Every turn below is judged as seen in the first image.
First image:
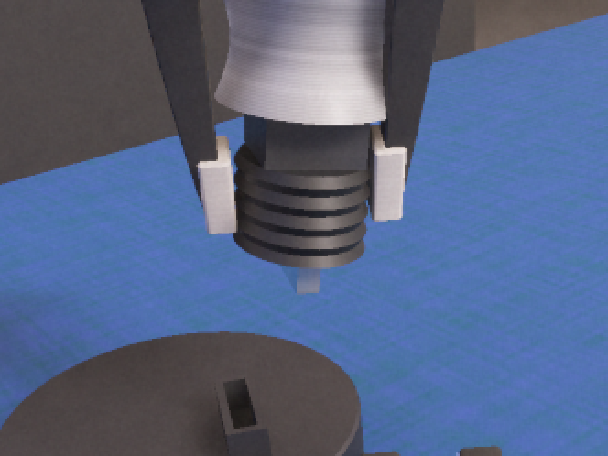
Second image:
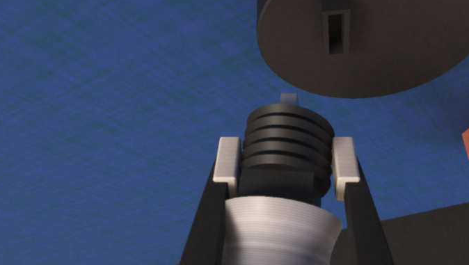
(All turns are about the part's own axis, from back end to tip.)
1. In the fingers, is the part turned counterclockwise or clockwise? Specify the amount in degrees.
Counterclockwise, 8.6 degrees
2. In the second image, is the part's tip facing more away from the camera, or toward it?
Away
